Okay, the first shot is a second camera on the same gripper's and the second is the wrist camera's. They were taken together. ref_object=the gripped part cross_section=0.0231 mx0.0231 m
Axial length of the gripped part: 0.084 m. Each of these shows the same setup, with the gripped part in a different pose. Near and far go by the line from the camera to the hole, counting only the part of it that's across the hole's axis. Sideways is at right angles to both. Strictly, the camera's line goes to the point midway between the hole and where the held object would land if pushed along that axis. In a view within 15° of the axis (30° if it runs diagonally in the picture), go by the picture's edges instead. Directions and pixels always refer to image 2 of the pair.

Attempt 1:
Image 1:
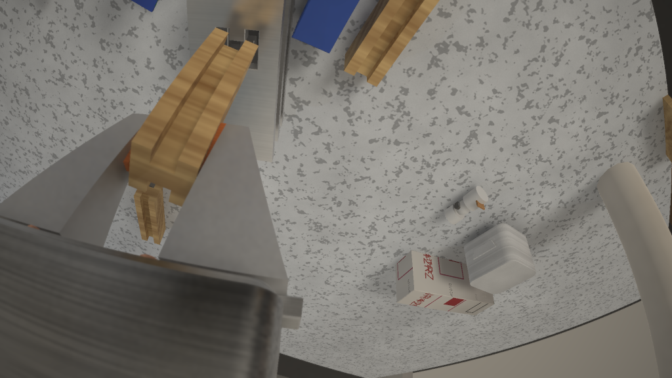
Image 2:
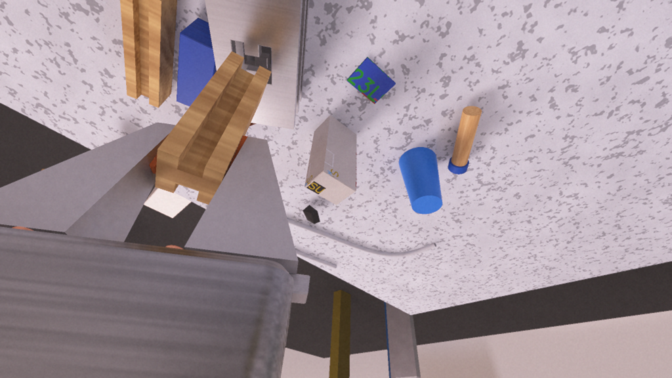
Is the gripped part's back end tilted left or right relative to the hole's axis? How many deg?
0°
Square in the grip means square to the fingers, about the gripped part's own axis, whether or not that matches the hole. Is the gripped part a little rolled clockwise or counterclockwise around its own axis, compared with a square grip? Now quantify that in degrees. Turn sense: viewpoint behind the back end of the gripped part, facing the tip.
Clockwise, 19°
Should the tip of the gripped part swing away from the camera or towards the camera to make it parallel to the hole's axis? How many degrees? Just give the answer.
0°
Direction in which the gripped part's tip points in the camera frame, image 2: [0.05, -0.74, 0.67]

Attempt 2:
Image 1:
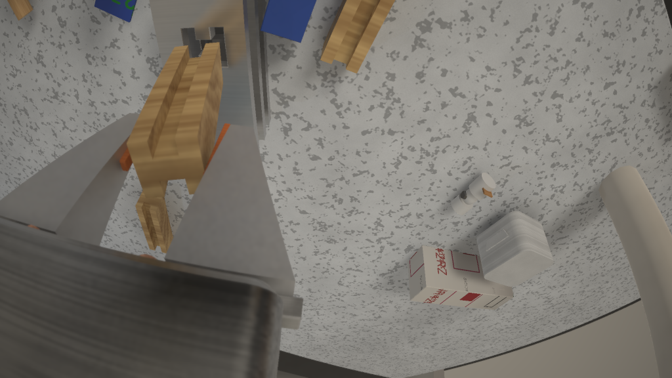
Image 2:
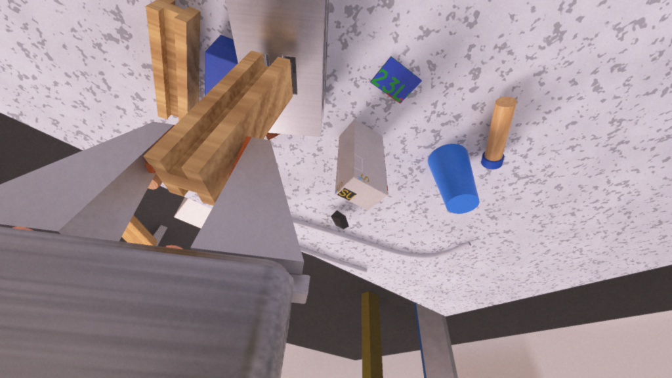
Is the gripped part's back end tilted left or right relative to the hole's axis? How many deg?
Left, 10°
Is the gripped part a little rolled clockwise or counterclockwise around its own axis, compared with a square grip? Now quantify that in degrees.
Counterclockwise, 6°
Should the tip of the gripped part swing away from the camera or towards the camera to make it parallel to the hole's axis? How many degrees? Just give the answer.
Away, 11°
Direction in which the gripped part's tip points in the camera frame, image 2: [0.30, -0.76, 0.58]

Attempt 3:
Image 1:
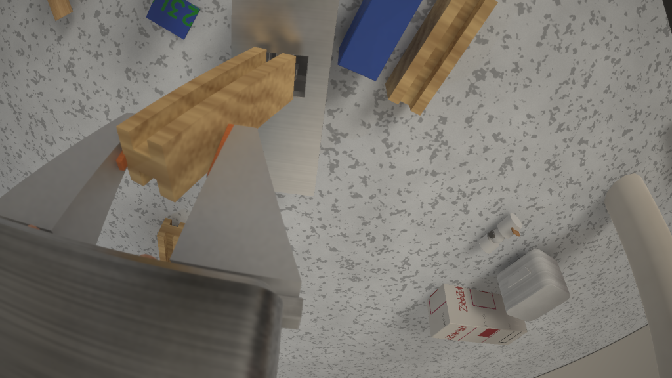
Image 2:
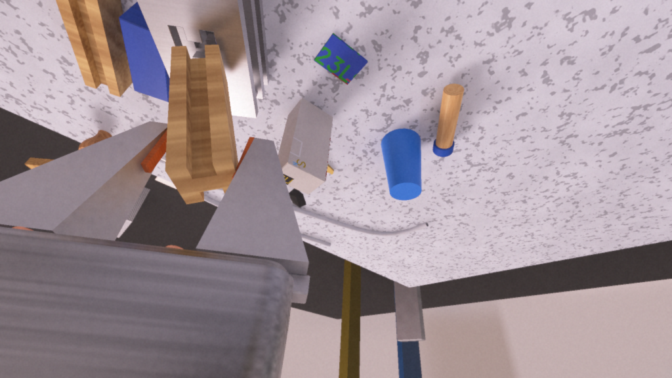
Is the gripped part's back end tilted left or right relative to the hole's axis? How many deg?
Right, 16°
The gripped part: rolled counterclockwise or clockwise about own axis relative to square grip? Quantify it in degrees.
Counterclockwise, 3°
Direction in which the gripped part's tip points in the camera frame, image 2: [-0.29, -0.80, 0.52]
